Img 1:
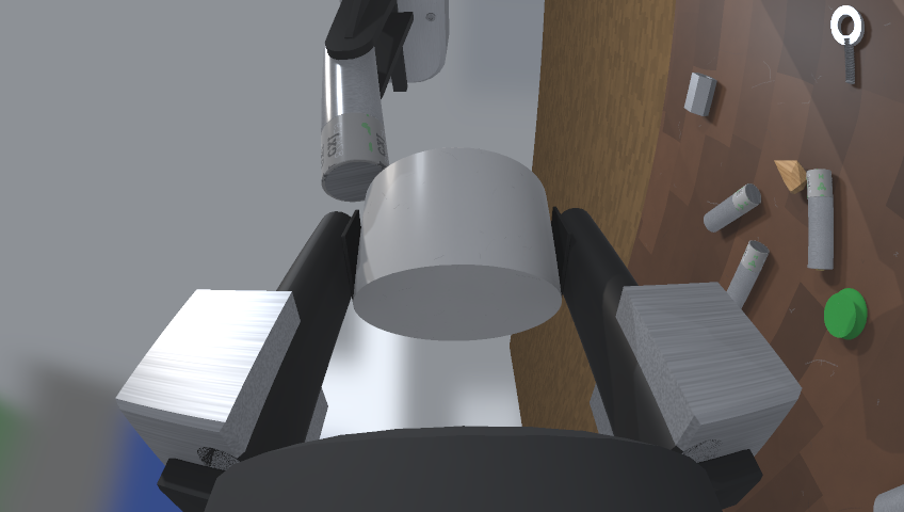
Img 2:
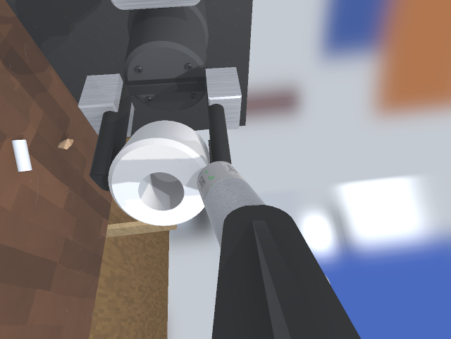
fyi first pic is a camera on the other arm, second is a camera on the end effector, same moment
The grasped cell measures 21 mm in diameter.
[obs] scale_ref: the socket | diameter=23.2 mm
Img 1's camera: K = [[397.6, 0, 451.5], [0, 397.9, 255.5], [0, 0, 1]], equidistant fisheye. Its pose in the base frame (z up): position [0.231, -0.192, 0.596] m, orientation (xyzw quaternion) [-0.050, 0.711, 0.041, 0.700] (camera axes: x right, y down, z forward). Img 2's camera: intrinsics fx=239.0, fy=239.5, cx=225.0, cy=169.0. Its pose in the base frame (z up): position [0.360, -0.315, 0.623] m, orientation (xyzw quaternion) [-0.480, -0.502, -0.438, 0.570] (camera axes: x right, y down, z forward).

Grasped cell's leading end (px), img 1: (356, 182)
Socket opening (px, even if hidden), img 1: (455, 208)
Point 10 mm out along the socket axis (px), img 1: (455, 182)
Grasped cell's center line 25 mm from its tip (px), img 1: (352, 124)
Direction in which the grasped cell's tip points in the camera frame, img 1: [0.19, 0.89, -0.42]
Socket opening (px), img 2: (161, 192)
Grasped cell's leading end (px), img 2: (218, 181)
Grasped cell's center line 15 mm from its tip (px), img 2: (226, 195)
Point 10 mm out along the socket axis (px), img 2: (158, 203)
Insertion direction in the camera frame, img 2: [-0.09, -0.45, 0.89]
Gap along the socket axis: 5.4 mm
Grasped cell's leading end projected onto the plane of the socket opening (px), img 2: (217, 175)
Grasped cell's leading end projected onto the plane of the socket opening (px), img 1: (354, 197)
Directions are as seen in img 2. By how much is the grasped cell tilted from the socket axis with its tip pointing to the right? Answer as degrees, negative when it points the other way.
-10
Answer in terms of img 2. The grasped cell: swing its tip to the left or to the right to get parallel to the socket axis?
Right
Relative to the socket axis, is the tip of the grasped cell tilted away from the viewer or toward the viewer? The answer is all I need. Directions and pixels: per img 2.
Away
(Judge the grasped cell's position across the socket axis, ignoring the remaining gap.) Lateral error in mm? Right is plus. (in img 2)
27.5 mm
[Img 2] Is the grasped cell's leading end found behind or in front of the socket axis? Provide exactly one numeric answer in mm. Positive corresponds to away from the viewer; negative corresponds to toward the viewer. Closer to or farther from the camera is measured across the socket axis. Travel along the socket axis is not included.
-12.2
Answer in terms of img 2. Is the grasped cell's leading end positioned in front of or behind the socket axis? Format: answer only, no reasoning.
In front
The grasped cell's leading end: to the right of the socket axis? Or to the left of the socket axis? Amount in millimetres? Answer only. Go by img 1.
Left, 30.0 mm
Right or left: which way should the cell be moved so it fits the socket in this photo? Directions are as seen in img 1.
right
